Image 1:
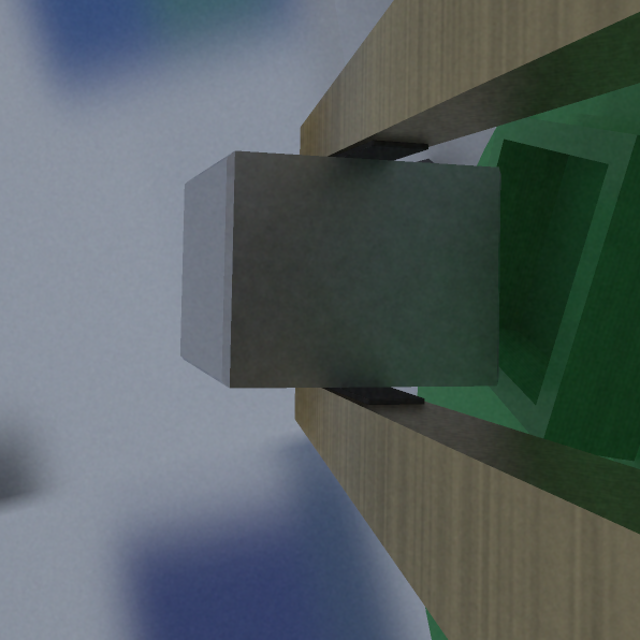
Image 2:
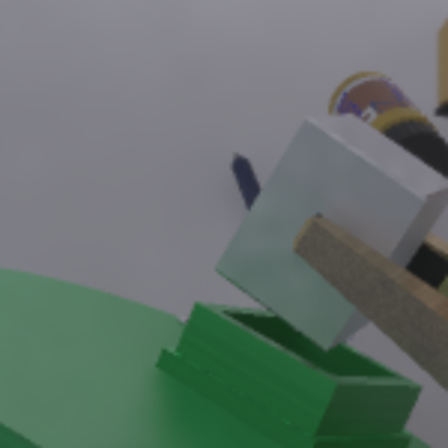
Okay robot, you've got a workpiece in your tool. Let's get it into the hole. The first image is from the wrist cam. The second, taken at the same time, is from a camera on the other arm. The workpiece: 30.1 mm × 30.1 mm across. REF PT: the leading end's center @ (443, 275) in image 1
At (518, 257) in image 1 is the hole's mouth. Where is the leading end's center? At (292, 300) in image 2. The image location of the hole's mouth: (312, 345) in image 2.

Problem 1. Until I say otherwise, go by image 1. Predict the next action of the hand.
Tilt the workpiece's rear end 6° up in the image and 12° away from the camera, pivoting on its leading end. Roll it 17° clockwise, as seen from its rear end. Move the workpiece 4.5 mm up in the image and 7.1 mm toward the camera. Then push it straight in.

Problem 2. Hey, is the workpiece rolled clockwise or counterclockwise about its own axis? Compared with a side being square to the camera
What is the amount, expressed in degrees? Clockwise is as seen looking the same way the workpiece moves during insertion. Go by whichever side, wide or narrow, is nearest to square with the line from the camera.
1° counterclockwise
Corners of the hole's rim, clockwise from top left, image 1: (503, 138), (608, 164), (535, 405), (456, 321)
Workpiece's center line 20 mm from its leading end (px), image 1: (325, 272)
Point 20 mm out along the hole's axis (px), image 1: (385, 236)
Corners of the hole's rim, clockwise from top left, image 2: (218, 310), (295, 319), (402, 378), (332, 375)
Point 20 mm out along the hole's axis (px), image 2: (347, 263)
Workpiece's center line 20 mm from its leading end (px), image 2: (339, 226)
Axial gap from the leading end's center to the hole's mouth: 7.9 mm
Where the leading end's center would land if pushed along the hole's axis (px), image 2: (278, 332)
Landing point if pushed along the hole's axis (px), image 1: (492, 283)
